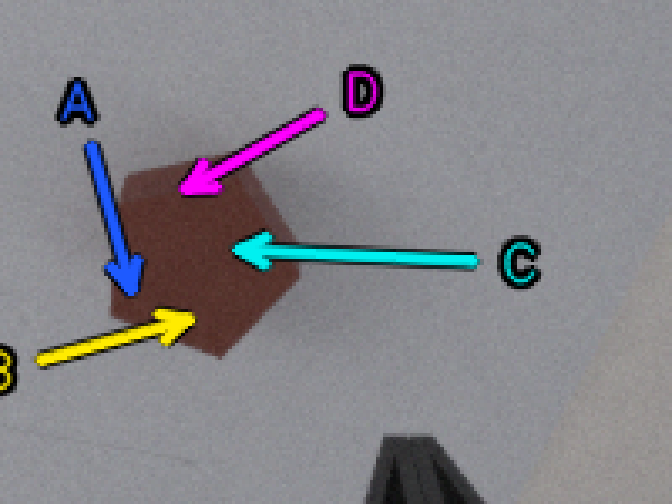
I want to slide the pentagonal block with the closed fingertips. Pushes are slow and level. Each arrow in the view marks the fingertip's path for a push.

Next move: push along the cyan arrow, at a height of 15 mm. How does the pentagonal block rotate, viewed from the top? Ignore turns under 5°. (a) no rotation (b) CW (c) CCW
a
